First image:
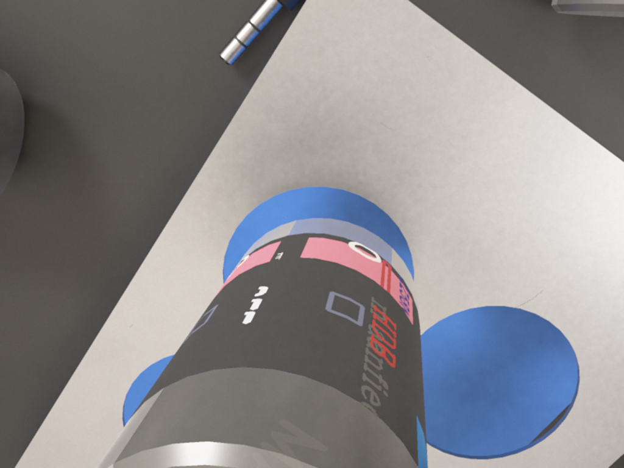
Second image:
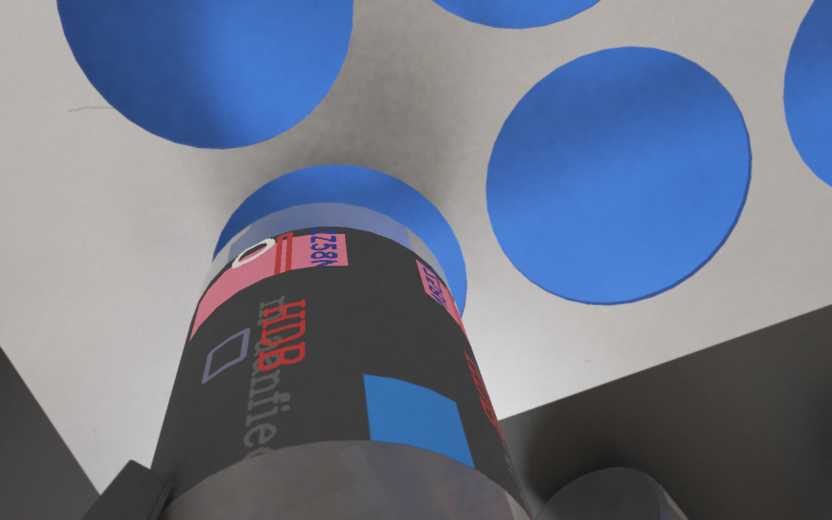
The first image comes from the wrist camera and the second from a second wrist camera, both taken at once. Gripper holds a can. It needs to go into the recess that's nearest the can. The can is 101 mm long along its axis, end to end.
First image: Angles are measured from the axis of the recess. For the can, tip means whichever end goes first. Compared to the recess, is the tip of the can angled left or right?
Right.
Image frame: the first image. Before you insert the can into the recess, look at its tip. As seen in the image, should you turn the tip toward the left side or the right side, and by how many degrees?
The left side, 7 degrees
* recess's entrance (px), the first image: (317, 279)
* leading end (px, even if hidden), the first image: (323, 304)
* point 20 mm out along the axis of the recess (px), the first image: (316, 306)
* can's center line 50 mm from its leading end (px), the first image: (295, 402)
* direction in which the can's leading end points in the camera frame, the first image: [0.15, -0.33, 0.93]
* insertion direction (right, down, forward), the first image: [0.04, -0.34, 0.94]
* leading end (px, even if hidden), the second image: (326, 316)
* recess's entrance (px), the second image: (339, 289)
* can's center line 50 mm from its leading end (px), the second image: (333, 461)
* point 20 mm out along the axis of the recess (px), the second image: (334, 324)
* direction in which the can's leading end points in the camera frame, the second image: [-0.12, -0.42, 0.90]
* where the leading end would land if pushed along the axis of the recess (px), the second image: (332, 284)
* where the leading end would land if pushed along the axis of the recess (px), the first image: (324, 279)
